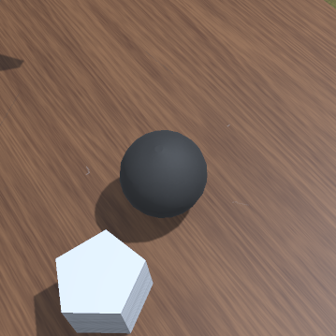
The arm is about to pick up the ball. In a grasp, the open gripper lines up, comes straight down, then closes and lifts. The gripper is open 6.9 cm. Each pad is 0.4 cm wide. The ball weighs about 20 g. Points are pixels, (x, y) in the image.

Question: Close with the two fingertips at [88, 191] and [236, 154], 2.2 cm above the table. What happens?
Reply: It's held firmly, and lifts cleanly.
